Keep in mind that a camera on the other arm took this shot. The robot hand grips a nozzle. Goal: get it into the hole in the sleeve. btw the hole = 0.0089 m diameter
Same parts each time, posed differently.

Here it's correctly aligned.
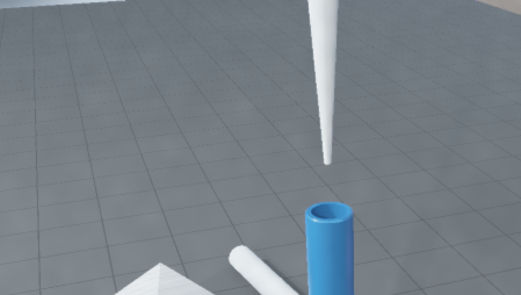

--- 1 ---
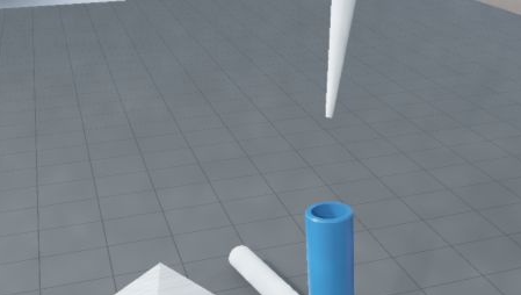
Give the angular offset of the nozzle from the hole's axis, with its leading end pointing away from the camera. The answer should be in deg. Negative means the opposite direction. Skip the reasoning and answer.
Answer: 4
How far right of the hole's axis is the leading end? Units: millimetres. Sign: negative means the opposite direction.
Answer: 0.6
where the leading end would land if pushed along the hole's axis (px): (331, 215)
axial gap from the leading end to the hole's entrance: 24.5 mm

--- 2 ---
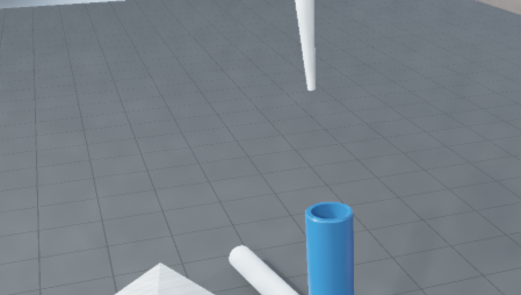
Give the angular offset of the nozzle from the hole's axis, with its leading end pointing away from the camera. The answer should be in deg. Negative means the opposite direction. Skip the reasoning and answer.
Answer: -1
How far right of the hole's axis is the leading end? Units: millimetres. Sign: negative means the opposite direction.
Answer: -3.2
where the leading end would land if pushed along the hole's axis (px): (316, 210)
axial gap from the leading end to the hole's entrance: 29.6 mm

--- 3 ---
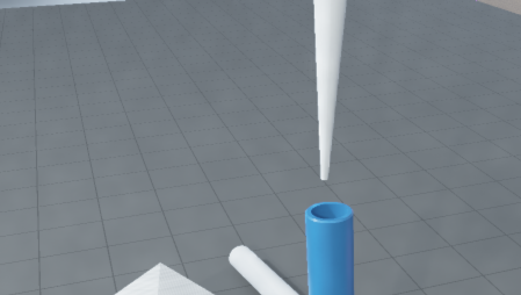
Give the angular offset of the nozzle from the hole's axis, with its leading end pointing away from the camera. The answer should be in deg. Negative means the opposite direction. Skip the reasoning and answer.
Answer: -1
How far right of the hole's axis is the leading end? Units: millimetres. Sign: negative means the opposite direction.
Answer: -0.9
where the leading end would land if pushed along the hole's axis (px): (326, 225)
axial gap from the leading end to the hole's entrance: 11.8 mm

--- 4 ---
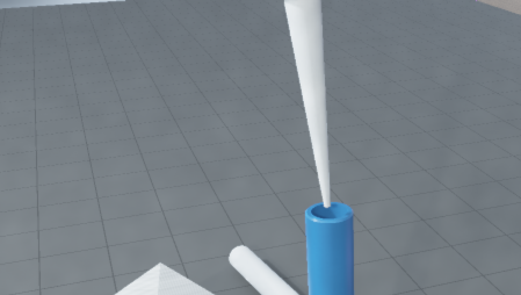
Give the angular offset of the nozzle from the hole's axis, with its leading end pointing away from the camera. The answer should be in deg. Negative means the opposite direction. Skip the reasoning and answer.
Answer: -2
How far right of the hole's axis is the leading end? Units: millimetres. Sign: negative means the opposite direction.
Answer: -0.4
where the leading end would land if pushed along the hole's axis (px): (327, 215)
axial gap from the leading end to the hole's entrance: 2.6 mm

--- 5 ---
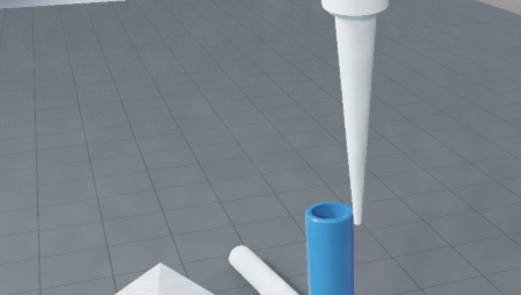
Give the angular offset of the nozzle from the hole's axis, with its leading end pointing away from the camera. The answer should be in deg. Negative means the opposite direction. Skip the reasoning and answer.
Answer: 9
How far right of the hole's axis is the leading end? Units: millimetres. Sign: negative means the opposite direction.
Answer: 6.6
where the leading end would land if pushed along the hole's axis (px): (357, 237)
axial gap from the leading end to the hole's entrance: 3.7 mm

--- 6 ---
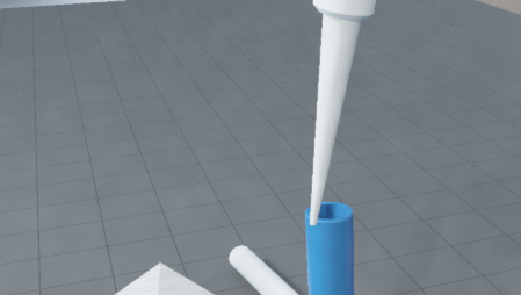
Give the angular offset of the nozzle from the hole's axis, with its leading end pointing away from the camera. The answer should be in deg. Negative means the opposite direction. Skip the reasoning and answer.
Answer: 2
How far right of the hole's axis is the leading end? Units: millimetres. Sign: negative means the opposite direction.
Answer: -3.9
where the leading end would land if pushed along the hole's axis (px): (313, 227)
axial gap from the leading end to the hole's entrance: 1.0 mm

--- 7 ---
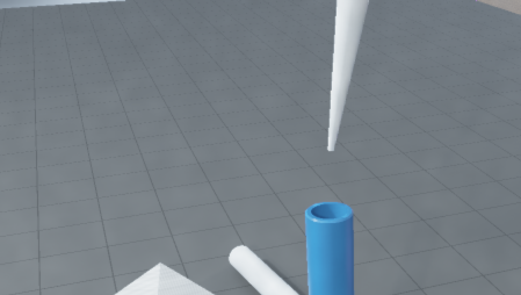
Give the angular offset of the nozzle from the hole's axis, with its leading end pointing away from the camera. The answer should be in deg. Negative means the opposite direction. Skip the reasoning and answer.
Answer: 17
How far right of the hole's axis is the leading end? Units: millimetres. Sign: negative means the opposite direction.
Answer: 0.8
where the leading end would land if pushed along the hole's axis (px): (332, 190)
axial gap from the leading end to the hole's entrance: 11.1 mm
